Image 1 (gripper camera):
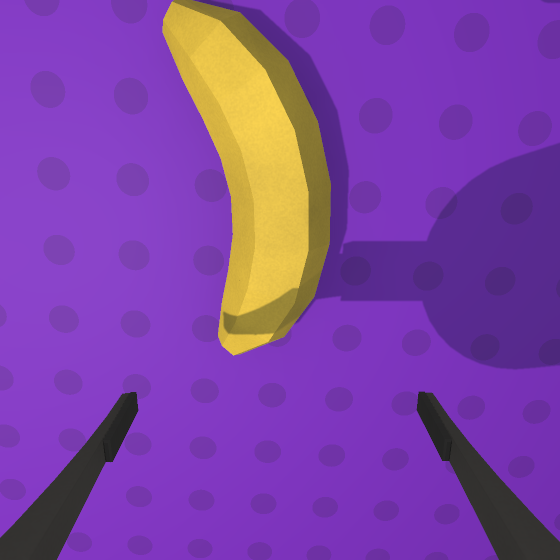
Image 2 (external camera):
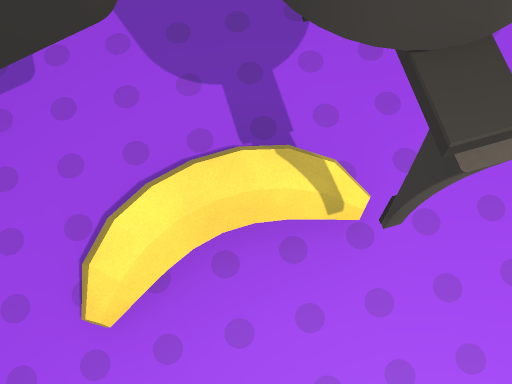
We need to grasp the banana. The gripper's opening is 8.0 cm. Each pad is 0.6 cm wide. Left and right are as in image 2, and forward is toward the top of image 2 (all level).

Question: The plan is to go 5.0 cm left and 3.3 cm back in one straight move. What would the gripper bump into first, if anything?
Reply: Nothing
